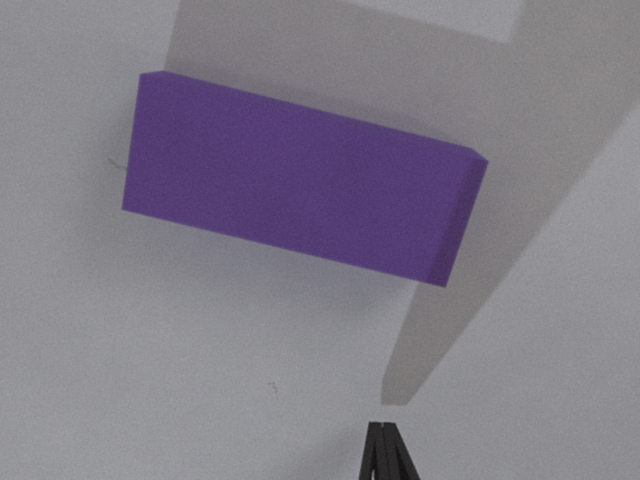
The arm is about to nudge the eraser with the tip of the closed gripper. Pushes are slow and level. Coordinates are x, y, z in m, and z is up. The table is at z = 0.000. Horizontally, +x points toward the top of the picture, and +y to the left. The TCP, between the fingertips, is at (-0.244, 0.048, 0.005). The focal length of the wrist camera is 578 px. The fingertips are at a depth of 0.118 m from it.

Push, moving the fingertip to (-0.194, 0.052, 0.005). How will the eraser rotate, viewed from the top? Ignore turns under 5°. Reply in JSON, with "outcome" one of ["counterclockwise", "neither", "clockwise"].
{"outcome": "counterclockwise"}

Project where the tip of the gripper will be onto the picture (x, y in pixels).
(368, 195)

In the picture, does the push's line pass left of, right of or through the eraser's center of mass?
Right of it
